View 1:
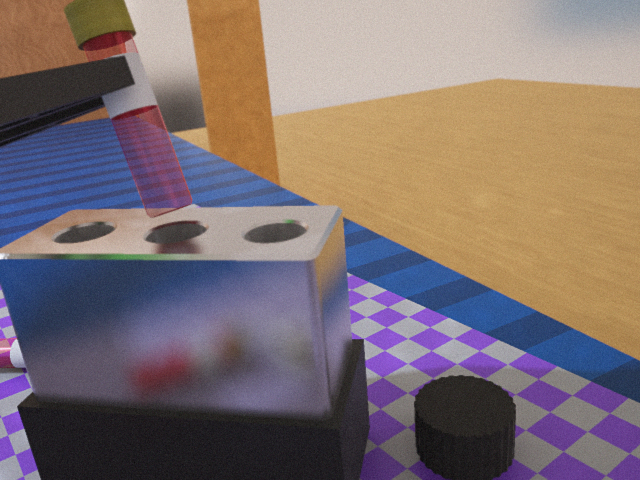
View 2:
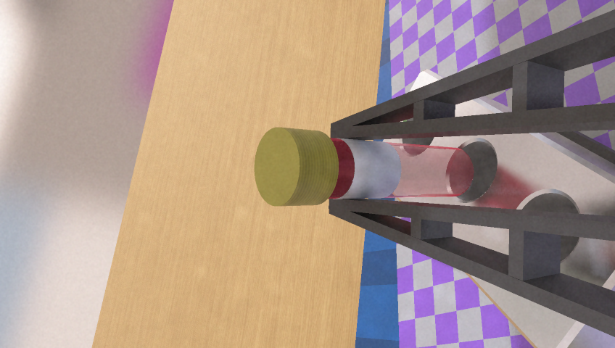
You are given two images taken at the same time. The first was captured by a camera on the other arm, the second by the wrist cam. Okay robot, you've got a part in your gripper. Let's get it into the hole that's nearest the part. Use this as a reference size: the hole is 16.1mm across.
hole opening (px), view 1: (175, 231)
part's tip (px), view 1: (171, 210)
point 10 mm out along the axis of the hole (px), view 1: (169, 195)
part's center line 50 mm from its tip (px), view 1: (102, 26)
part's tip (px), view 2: (454, 172)
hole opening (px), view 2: (470, 170)
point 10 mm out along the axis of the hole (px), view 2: (442, 159)
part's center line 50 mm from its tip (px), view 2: (299, 167)
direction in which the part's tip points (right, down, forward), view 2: [0.78, 0.02, 0.62]
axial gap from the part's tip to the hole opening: 5.3 mm
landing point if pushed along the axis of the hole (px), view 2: (469, 177)
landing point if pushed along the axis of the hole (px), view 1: (174, 229)
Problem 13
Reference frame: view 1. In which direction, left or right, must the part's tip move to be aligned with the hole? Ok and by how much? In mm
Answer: right, 0.2 mm
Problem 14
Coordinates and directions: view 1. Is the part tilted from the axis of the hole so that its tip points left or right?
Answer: right
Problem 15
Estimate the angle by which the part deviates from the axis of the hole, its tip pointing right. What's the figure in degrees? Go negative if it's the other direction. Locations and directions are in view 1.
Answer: +10
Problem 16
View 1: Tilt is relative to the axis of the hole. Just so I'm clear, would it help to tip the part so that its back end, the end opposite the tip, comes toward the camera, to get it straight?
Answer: Yes
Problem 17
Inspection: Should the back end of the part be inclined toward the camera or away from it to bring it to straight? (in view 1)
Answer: The back end should be inclined 14° toward the camera.
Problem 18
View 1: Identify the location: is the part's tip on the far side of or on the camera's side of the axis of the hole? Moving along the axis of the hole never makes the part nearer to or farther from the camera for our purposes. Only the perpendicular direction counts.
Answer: far side
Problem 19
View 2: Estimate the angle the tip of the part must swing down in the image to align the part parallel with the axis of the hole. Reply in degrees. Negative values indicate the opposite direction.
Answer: +11
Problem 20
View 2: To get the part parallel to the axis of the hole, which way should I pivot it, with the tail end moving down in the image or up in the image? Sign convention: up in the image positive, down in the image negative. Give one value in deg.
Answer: +11
